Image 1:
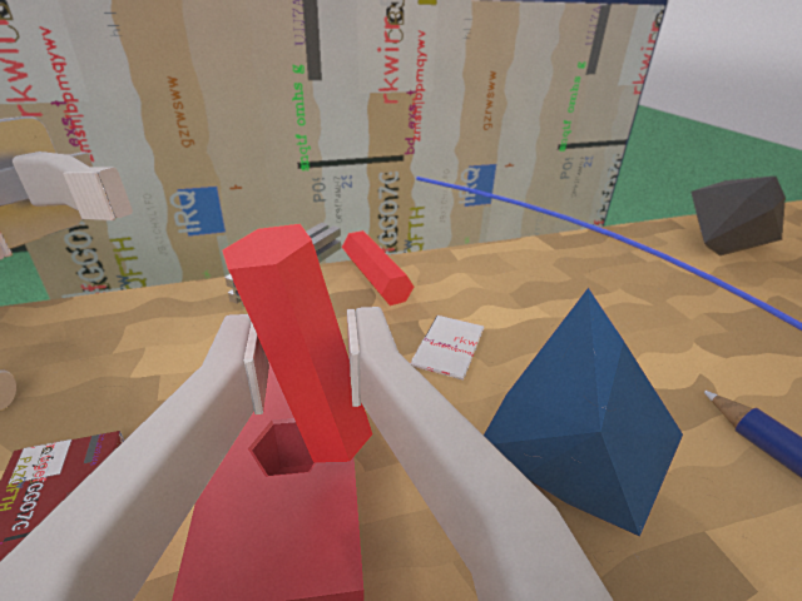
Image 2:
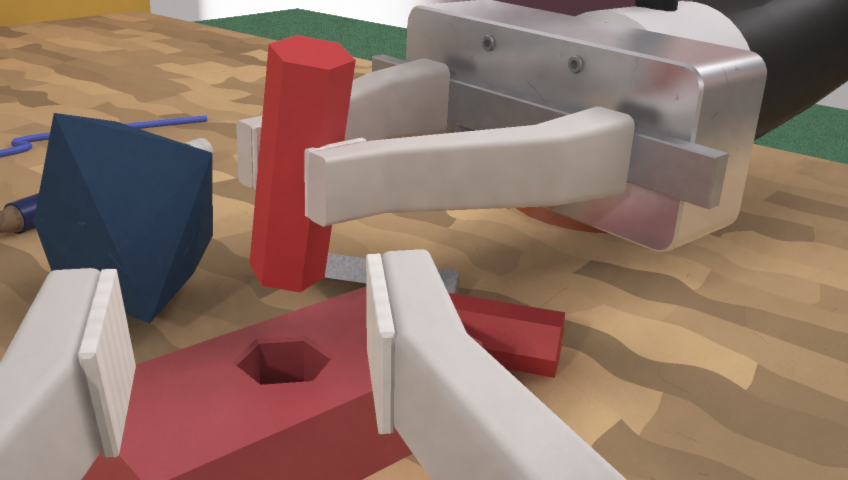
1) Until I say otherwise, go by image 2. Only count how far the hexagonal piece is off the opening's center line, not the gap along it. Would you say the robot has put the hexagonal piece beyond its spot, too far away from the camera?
Yes
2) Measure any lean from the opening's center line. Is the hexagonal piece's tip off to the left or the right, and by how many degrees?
The left, 6°
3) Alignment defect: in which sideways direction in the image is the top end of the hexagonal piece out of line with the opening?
Right
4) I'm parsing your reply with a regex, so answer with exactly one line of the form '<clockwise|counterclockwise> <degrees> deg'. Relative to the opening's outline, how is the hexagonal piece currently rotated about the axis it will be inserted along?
clockwise 14 deg
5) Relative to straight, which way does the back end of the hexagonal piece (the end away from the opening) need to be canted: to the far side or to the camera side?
Far side
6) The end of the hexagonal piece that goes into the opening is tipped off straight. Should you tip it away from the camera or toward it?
toward
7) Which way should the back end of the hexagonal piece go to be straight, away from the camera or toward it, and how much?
Away from the camera, 10 degrees.
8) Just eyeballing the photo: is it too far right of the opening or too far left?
It's too far right.
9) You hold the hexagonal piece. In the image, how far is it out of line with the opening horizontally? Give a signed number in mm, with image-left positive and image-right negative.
-1.1 mm
